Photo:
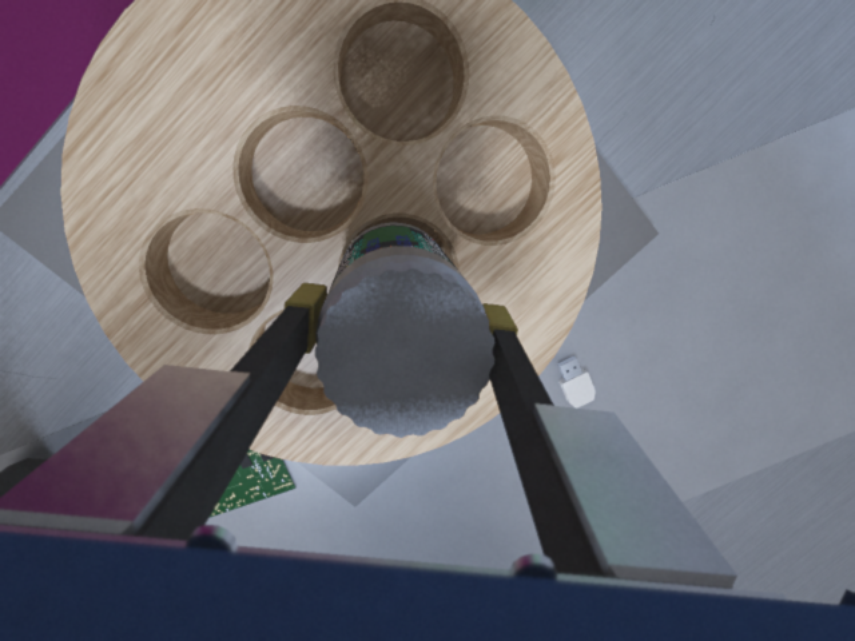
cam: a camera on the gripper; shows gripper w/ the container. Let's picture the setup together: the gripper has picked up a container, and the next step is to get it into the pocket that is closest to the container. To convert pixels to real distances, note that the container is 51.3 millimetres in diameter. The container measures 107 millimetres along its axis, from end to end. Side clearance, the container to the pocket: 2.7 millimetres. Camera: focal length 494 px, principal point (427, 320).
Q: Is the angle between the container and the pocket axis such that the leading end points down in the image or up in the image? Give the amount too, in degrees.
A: down, 0.1°
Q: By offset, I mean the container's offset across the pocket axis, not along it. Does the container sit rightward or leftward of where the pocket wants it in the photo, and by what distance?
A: Leftward, 3.0 mm
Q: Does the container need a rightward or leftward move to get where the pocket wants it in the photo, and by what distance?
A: Rightward, 3.0 mm
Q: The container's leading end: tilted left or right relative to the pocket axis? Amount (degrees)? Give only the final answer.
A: right, 1.6°
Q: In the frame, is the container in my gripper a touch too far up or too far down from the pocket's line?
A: up
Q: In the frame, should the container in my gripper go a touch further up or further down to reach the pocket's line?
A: down
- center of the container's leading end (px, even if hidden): (394, 276)
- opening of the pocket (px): (399, 275)
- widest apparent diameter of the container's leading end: 99 px
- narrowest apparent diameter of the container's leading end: 97 px
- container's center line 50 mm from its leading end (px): (398, 303)
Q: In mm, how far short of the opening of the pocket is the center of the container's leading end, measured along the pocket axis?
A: Unclear when looking along the axis: roughly 0 to 25 mm. A look from the side would settle it.
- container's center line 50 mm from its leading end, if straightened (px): (401, 303)
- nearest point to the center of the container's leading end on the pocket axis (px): (400, 279)
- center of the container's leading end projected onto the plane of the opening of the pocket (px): (393, 272)
